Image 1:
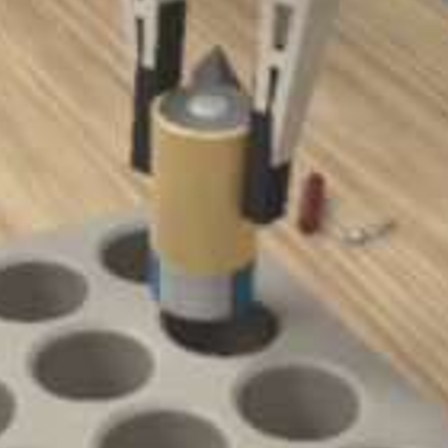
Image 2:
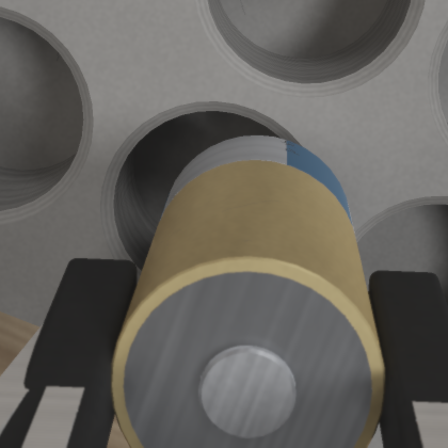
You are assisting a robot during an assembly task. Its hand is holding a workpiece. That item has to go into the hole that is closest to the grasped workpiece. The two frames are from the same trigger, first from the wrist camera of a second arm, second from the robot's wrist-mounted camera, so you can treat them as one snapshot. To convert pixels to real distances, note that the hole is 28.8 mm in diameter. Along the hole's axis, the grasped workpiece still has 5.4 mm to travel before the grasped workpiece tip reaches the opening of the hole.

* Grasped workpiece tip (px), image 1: (203, 291)
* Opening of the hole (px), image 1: (222, 319)
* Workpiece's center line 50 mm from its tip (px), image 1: (209, 108)
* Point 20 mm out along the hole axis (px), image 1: (224, 251)
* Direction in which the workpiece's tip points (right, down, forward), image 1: [-0.06, 0.79, 0.60]
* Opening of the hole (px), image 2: (211, 211)
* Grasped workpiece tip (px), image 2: (257, 225)
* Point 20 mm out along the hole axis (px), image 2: (203, 256)
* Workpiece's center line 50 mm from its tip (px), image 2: (247, 389)
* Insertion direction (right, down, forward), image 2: [0.02, -0.22, 0.97]
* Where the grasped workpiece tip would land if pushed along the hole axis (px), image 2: (257, 214)
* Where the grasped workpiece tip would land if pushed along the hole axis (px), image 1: (202, 308)
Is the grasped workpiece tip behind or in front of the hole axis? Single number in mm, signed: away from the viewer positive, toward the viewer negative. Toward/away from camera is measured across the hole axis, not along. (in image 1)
4.3
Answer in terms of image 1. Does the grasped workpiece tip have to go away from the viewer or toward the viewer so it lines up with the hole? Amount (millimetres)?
Toward, 4.3 mm
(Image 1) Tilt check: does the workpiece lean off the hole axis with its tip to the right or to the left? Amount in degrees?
Left, 0.6°
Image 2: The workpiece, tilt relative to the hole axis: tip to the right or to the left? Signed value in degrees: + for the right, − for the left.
0.4
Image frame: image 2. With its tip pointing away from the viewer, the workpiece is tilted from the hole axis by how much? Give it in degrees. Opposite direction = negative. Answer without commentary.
-0.4
